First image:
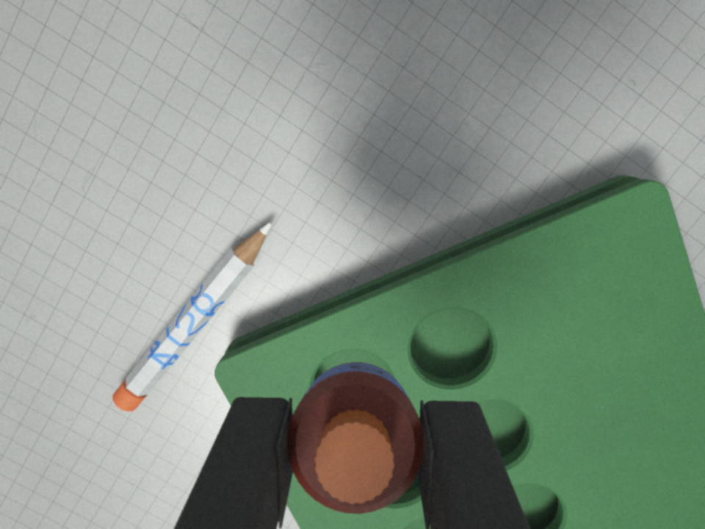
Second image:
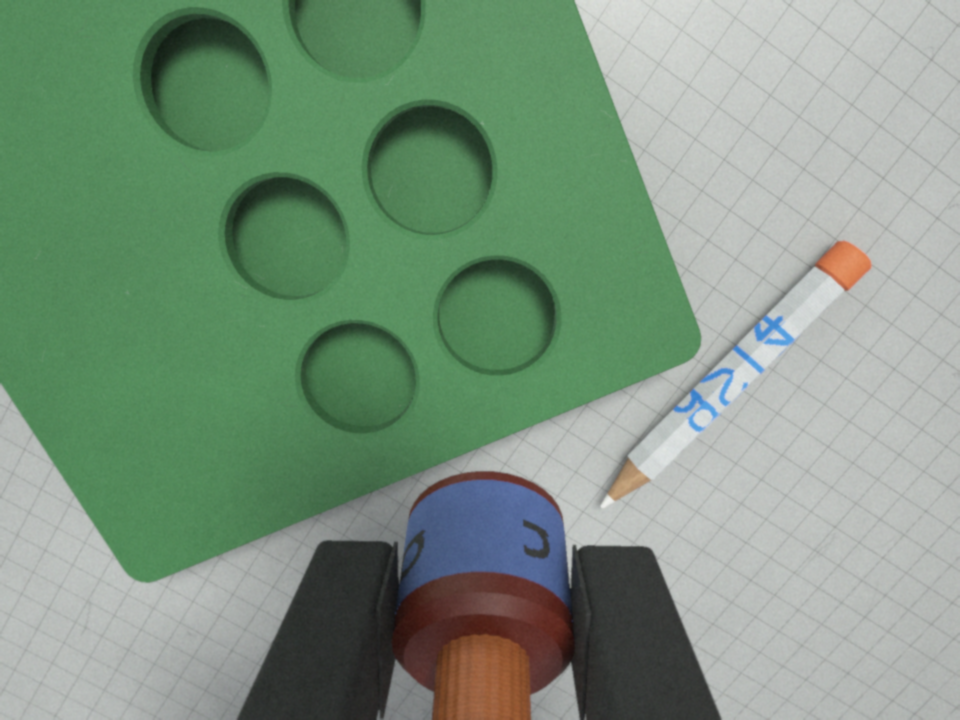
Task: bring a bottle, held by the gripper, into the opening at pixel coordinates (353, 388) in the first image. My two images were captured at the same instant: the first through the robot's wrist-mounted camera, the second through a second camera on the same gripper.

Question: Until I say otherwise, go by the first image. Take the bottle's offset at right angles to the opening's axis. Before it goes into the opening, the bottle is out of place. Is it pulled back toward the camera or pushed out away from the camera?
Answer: Pulled back
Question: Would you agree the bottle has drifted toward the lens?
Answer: Yes
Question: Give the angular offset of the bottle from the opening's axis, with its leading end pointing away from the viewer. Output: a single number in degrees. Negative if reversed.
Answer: 20
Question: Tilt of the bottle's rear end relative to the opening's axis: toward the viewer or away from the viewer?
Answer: Toward
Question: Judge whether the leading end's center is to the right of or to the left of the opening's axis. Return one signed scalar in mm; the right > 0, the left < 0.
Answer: 1.2
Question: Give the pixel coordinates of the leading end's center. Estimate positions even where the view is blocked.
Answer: [356, 417]
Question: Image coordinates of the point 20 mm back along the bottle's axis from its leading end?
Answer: [355, 436]
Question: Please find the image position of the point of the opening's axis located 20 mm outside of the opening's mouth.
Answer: [351, 418]
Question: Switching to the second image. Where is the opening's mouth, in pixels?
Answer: [497, 319]
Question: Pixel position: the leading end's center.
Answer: [486, 517]
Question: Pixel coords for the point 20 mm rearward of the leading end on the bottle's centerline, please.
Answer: [483, 617]
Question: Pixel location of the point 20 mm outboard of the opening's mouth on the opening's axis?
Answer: [497, 339]
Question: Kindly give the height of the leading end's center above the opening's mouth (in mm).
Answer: 57.2
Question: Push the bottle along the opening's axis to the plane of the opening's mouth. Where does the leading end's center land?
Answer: [488, 408]
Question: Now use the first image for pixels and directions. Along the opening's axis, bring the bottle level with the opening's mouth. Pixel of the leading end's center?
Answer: [358, 329]
